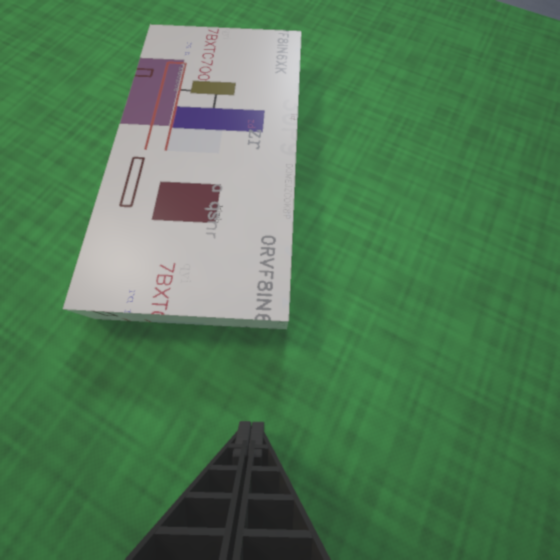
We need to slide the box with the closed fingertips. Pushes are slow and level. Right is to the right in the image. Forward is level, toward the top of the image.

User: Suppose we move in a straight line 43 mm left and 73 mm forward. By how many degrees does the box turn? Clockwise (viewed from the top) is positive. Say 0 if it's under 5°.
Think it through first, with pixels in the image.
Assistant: The push goes from (251, 429) to (170, 265).
In the image, it goes mostly up.
The center of mass is at (210, 158).
The push's line passes left of the center of mass.
Pushing up, left of the center of mass, turns it clockwise.
Answer: 8

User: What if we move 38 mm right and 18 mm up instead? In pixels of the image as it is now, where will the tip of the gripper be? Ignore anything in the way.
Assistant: (353, 439)
